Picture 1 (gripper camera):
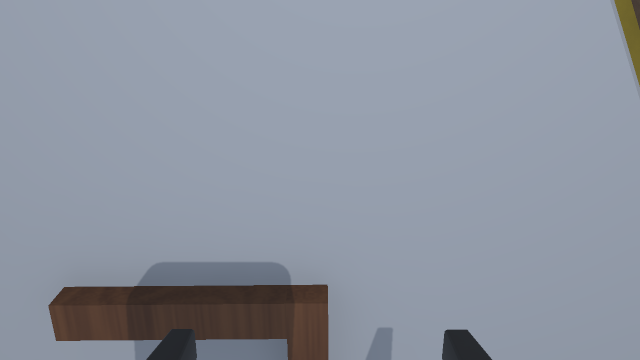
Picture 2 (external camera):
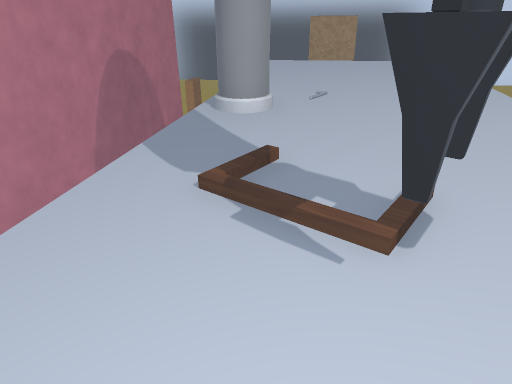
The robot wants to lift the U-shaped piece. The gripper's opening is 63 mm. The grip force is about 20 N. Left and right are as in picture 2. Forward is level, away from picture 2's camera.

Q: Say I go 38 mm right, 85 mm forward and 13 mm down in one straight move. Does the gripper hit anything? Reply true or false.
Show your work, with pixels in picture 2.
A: Path of the gripper's tip: [437, 175] to [433, 146]
Height above the table: 54 mm to 41 mm
Nothing is in the way.
Answer: false
